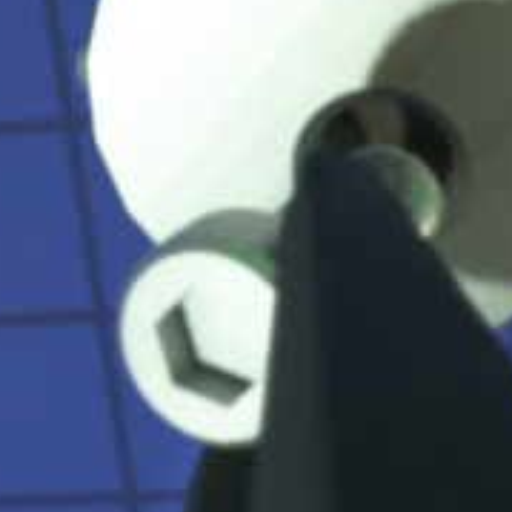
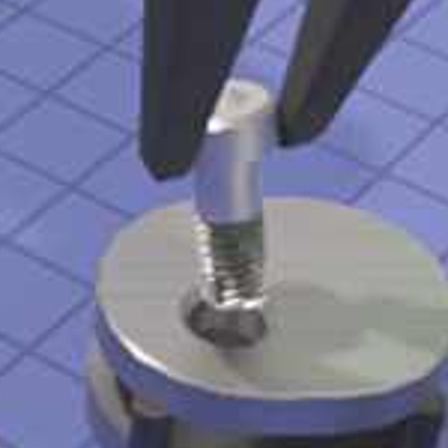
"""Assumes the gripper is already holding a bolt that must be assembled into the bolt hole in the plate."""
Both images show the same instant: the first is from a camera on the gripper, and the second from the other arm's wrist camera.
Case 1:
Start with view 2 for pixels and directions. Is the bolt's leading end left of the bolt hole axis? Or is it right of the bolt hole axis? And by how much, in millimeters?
right, 1 mm
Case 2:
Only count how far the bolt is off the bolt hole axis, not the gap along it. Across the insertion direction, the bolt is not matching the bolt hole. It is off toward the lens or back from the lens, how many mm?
Toward the lens, 1 mm.
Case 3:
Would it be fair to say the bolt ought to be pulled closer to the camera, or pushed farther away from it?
pushed
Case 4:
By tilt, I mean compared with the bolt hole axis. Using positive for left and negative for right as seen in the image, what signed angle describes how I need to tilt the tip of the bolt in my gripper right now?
12°
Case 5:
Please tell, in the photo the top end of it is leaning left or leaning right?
left
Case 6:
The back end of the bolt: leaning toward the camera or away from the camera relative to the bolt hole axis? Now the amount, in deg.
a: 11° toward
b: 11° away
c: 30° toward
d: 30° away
b
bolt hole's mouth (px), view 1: (380, 173)
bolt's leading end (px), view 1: (388, 203)
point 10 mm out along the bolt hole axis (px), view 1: (361, 233)
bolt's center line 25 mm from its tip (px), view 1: (211, 347)
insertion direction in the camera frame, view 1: [0.18, -0.34, 0.92]
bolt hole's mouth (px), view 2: (228, 314)
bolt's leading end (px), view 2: (236, 294)
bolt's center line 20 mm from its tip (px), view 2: (222, 140)
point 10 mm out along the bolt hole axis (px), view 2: (238, 250)
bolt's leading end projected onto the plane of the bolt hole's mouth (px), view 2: (232, 320)
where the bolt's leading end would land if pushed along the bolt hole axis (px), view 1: (395, 179)
